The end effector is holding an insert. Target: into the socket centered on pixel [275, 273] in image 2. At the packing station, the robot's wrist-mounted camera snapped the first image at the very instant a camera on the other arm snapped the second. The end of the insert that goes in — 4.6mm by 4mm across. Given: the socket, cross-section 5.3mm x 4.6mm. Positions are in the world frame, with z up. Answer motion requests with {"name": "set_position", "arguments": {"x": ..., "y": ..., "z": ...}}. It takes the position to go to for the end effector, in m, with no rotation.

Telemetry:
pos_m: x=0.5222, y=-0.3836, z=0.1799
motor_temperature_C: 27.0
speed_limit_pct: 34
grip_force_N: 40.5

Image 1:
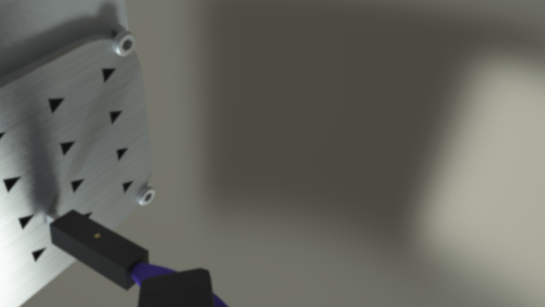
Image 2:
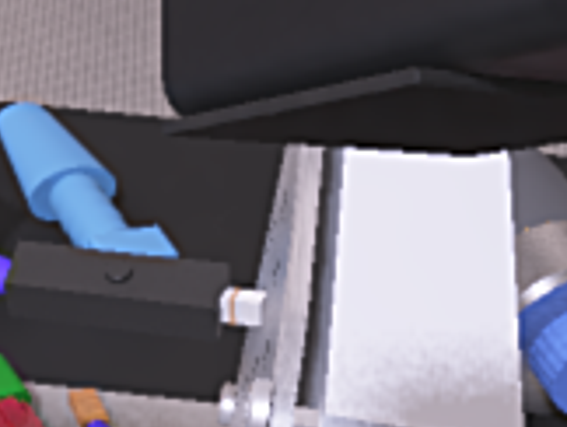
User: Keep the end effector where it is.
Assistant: {"name": "set_position", "arguments": {"x": 0.5222, "y": -0.3836, "z": 0.1799}}
